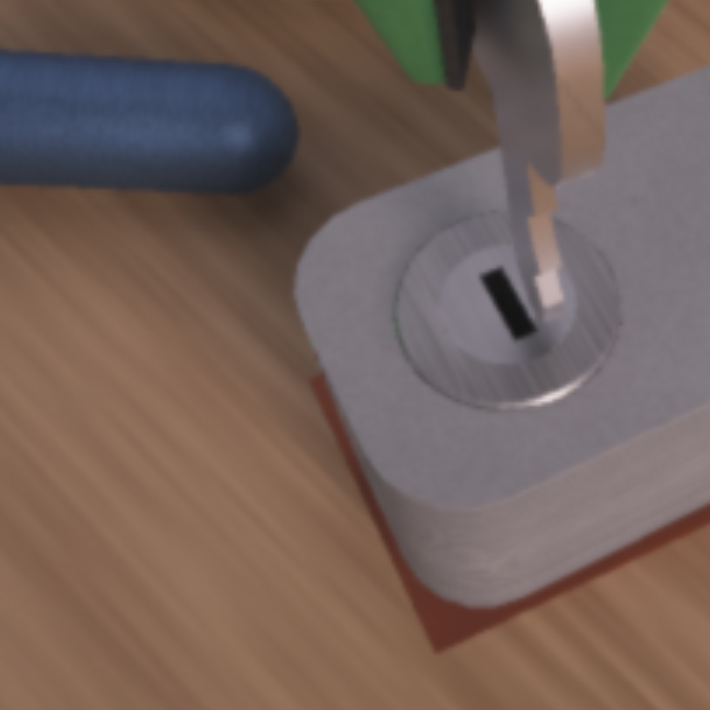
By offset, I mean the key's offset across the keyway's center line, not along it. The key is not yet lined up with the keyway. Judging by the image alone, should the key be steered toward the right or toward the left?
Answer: Toward the left
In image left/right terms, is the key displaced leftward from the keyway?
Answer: No
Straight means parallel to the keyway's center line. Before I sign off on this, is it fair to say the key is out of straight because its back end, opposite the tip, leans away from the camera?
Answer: Yes
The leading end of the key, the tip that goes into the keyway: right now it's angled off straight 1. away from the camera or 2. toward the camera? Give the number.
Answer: 2
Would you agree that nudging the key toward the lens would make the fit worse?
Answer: Yes
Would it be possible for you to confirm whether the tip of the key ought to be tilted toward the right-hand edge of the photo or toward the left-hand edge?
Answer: It ought to be tilted toward the left-hand edge.
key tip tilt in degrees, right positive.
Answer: 2
